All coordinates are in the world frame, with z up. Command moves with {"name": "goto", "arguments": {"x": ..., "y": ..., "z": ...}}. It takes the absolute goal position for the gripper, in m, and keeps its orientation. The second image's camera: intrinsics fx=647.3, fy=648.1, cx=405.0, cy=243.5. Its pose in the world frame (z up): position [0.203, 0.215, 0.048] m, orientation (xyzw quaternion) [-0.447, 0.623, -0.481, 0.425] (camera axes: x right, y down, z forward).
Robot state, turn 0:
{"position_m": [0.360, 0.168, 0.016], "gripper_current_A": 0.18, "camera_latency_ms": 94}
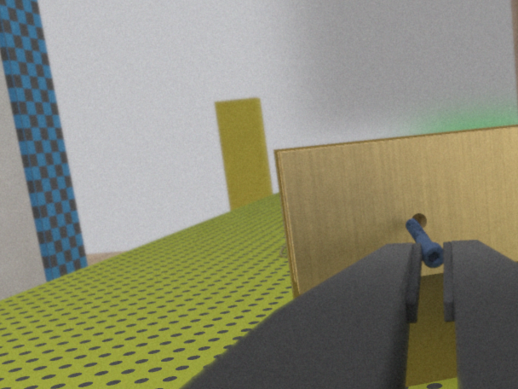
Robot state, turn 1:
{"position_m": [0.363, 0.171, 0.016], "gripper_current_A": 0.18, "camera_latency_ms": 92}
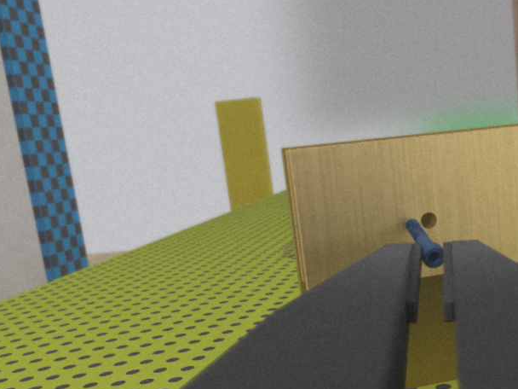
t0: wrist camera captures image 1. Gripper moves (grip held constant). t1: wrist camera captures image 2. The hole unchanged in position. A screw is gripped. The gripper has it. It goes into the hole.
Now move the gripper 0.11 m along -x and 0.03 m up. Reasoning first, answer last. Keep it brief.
Now at [0.363, 0.171, 0.016]
Move by [-0.110, 0.000, 0.030]
x: 0.363 - 0.110 = 0.253
y: 0.171 + 0.000 = 0.171
z: 0.016 + 0.030 = 0.046
Final answer: {"name": "goto", "arguments": {"x": 0.253, "y": 0.171, "z": 0.046}}
